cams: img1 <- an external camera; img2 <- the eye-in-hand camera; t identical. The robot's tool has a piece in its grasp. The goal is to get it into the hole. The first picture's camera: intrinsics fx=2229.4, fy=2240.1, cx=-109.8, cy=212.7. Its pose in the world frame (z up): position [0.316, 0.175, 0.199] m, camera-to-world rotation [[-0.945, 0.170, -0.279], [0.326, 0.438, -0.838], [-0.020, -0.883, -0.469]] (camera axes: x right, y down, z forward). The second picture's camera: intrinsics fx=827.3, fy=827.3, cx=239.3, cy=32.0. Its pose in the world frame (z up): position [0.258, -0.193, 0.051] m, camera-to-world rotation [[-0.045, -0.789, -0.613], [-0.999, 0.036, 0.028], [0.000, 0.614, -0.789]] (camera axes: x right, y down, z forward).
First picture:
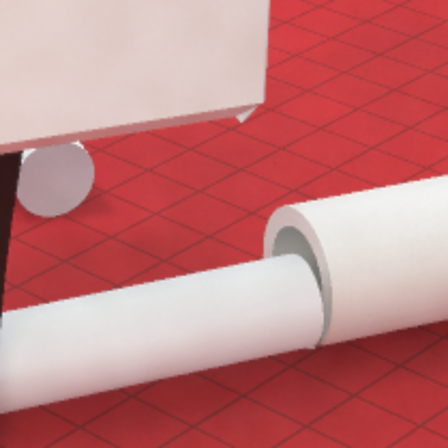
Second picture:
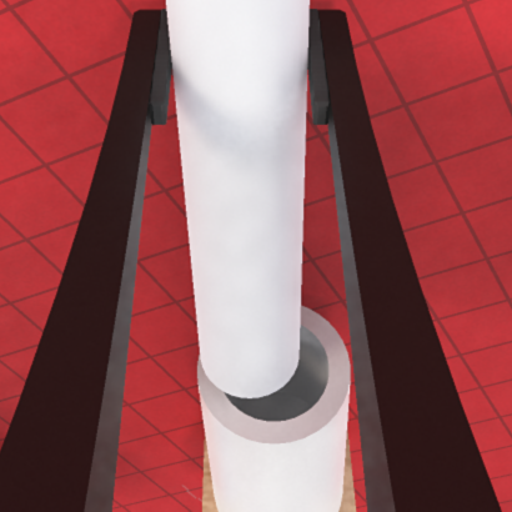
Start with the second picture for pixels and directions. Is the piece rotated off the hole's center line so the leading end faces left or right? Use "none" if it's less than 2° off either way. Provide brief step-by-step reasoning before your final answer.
Leading end at (249, 351)
50 mm back along its center line: (244, 180)
If it were straight, that would be at (238, 185)
The difference has a component of 5.8 px right
At about 5.98 px/mm, that's 5.8 / 5.98 = 1.0 mm
Its back end leans asin(1.0 / 50) = 1° that way, so its leading end points left
Final answer: none

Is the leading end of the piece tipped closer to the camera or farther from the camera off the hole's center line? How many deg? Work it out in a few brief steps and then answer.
If it were straight, the piece would be seen about 31° from end-on
It's seen about 32° from end-on
Its back end leans 32 - 31 = 1° farther from the camera, so its leading end points closer to the camera
Final answer: Closer, 1°

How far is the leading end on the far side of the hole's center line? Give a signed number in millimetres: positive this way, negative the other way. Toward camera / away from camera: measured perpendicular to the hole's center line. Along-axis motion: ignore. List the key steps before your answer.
The second picture: leading end at (249, 351), hole at (273, 367)
The first picture: leading end at (300, 300), hole at (296, 277)
Let g be the gap along the axis, d the offset away from the second picture's camera, and s the offset to the right in the second picture
s ≈ -4.6 mm
In the second picture it looks 3.1 mm out along the axis: 0.5 g + 0.86 d + 0.02 s = 3.1
In the first picture it looks 0.1 mm out along the axis: 0.9 g + 0.23 d + 0.37 s = 0.1
Solving: g = 1.2 mm, d = 3.0 mm
Final answer: 3.0

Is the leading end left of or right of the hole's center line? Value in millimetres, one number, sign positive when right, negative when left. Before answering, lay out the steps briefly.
Leading end at (249, 351), hole at (273, 367)
Gap along the axis ≈ 1.3 mm
Pushed straight in, it lands at (250, 354)
Its miss has a component of 22.7 px left
Scale that way ≈ 4.92 px/mm
Offset = 22.7 / 4.92 = 4.6 mm
Final answer: -4.6
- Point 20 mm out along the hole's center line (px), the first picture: (212, 294)
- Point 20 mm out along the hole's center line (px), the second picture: (271, 309)
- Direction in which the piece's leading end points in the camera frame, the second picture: [0.03, 0.80, 0.60]
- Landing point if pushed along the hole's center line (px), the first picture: (306, 299)

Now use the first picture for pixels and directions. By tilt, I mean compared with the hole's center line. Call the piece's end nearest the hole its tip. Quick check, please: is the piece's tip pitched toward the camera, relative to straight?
Yes

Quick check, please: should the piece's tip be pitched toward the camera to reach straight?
No
